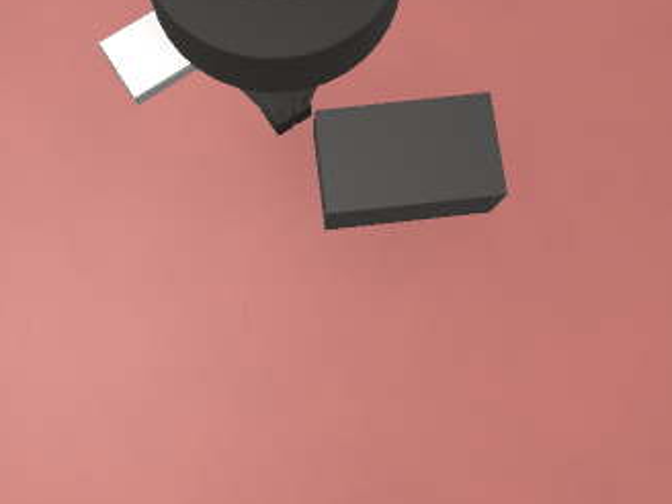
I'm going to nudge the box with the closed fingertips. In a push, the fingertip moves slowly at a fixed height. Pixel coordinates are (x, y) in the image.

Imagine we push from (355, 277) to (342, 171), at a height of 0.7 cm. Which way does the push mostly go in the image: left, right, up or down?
up

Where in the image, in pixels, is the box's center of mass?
(405, 162)

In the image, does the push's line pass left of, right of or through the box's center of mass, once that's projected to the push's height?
Left of it

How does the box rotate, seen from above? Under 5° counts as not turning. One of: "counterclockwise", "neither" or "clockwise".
clockwise
